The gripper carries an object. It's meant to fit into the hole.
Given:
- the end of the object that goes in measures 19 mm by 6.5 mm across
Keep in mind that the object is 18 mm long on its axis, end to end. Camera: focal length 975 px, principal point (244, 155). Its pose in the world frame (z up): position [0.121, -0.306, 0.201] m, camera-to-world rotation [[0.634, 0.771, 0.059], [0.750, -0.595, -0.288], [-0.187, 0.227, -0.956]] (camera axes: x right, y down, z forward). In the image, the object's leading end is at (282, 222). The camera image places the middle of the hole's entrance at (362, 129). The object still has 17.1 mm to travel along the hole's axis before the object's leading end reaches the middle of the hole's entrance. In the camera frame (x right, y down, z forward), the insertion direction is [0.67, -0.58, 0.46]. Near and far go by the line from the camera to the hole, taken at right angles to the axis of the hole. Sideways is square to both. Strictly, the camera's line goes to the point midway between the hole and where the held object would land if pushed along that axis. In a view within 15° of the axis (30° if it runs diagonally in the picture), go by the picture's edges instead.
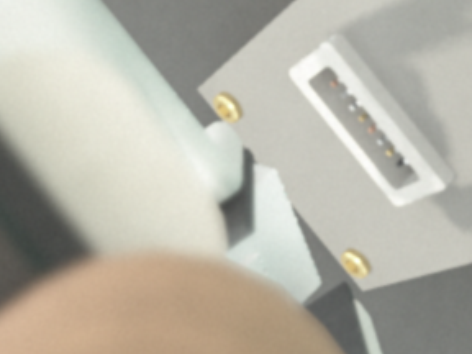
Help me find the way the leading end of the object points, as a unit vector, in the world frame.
[0.00, 0.70, -0.71]
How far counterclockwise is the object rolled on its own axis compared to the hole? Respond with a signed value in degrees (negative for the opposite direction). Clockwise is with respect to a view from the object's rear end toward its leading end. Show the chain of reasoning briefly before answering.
Across its leading end, its midline runs from (258, 163) to (305, 277)
Matched to the hole, that would run from (235, 164) to (329, 279)
So it's rolled about 31° clockwise
Answer: -31
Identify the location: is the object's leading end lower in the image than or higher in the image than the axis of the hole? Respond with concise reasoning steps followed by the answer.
Leading end at (282, 222), hole at (362, 129)
Gap along the axis ≈ 17.1 mm
Pushed straight in, it lands at (365, 144)
Its miss has a component of 12.7 px toward the bottom of the picture
Scale that way ≈ 7.47 px/mm
Offset = 12.7 / 7.47 = 1.7 mm
Answer: lower
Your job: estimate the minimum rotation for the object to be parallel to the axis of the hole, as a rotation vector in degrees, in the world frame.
[1, 0, 0]
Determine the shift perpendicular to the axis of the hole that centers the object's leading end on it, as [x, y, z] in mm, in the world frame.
[-2.0, 1.2, 1.3]
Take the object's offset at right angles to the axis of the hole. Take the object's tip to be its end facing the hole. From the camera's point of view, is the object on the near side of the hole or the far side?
The far side.
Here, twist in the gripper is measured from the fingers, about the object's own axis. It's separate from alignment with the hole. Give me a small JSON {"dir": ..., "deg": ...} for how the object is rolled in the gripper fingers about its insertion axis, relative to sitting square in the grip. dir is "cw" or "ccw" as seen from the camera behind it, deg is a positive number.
{"dir": "cw", "deg": 24}
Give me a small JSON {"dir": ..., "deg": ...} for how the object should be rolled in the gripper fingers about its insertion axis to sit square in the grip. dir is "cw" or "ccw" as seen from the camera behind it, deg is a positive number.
{"dir": "ccw", "deg": 24}
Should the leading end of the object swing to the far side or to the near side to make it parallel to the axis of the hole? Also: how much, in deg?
1° to the near side
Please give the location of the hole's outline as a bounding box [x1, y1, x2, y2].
[305, 64, 422, 191]
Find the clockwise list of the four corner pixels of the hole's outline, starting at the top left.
(305, 81), (328, 64), (422, 179), (394, 191)
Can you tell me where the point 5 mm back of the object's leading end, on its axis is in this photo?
(257, 247)
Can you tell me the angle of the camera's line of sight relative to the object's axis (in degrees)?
62
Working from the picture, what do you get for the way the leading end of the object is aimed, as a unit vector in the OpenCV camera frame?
[0.66, -0.58, 0.48]
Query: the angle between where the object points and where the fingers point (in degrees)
53
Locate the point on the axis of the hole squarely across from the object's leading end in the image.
(278, 207)
